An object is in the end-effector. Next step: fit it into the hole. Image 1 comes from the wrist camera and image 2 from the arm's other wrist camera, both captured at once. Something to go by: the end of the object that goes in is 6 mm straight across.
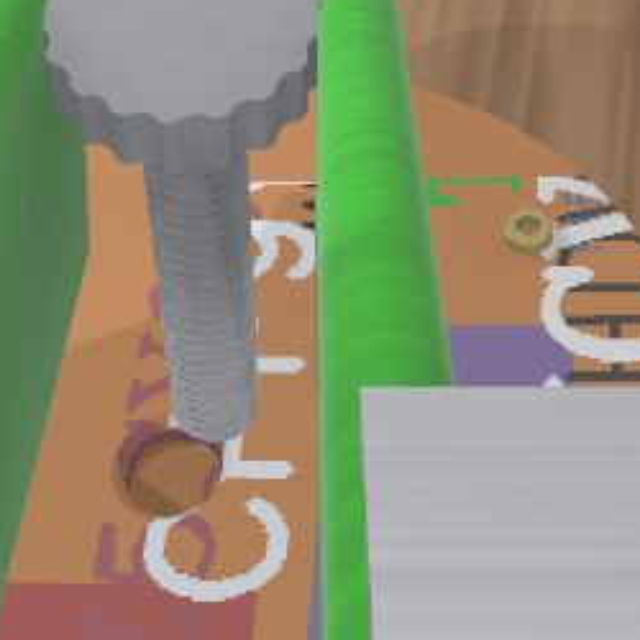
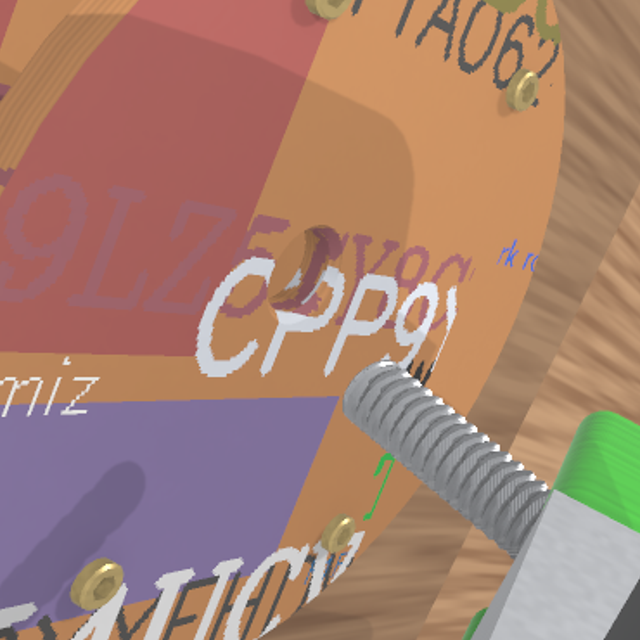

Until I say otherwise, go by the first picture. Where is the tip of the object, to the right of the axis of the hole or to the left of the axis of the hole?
Right

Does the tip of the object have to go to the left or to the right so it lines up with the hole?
Left

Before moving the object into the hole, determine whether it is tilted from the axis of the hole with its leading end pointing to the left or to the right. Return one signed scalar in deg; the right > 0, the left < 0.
-4.1

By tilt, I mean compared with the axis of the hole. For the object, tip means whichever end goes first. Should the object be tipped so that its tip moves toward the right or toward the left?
Its tip should move toward the right.

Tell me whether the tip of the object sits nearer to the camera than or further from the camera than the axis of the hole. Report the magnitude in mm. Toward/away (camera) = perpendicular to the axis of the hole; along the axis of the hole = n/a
4.1 mm nearer

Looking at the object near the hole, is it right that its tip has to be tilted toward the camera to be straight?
Yes

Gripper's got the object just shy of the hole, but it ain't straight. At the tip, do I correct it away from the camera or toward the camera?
Toward
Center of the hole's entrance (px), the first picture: (171, 464)
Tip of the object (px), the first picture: (216, 403)
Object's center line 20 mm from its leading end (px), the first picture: (202, 247)
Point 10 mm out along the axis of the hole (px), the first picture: (146, 380)
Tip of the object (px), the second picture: (370, 388)
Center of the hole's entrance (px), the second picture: (306, 275)
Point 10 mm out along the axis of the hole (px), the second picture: (404, 325)
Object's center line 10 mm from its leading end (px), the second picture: (455, 459)
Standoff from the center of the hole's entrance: 10.6 mm
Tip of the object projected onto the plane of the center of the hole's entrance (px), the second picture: (264, 333)
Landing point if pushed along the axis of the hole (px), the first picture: (239, 493)
